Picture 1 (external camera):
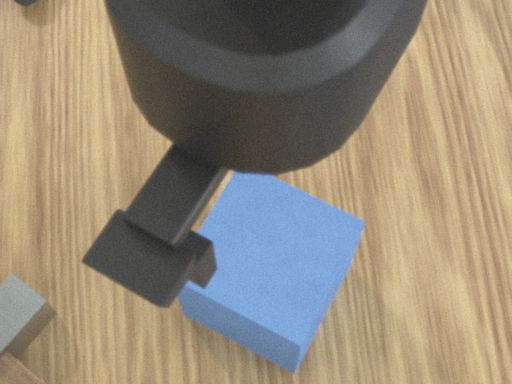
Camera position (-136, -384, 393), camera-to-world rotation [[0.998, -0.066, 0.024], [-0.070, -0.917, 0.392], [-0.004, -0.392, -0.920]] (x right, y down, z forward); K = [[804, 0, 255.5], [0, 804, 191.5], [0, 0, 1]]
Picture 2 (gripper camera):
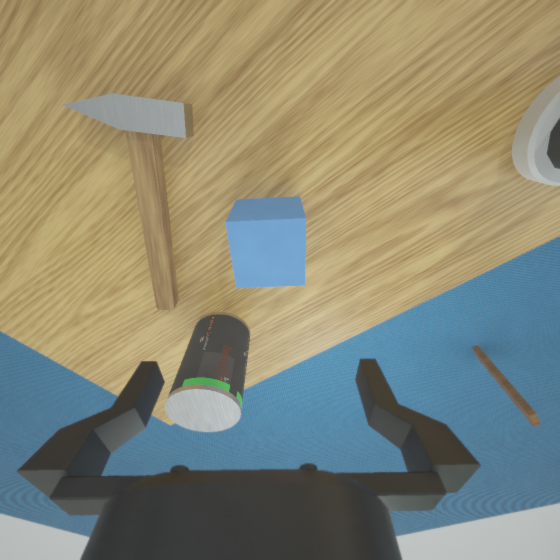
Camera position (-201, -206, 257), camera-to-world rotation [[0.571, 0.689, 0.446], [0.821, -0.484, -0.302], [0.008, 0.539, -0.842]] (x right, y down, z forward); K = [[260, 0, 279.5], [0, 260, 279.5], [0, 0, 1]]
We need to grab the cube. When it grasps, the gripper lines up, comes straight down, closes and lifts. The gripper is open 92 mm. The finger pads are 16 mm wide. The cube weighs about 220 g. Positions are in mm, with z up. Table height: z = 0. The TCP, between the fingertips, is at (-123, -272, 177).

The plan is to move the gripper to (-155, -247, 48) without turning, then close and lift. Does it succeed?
No.

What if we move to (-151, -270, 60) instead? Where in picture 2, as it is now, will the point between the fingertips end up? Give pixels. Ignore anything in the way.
(248, 229)

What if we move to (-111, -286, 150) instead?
(255, 353)

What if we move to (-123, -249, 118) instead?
(292, 279)

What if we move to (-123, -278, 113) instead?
(257, 296)

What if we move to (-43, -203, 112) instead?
(404, 319)

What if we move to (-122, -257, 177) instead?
(286, 360)

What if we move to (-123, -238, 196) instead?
(329, 380)

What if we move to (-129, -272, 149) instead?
(255, 322)
